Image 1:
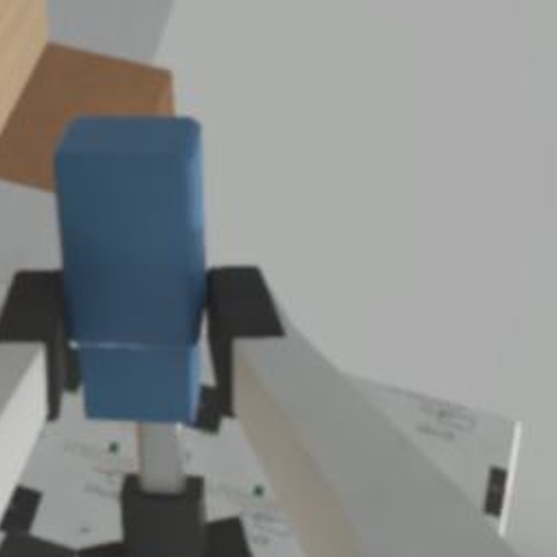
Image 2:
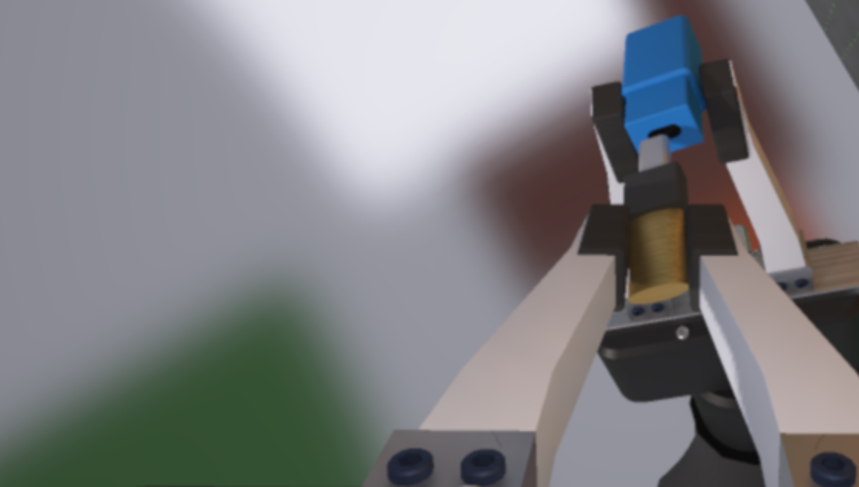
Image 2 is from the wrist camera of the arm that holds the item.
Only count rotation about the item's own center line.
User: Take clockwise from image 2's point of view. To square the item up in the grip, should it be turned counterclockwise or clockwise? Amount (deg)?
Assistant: Clockwise, 21°
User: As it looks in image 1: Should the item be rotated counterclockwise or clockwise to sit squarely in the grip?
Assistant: Counterclockwise
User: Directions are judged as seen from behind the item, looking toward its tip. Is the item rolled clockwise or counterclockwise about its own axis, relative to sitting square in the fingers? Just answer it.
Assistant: Counterclockwise
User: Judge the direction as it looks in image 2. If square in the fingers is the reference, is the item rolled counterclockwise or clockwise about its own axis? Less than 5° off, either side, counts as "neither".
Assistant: Counterclockwise
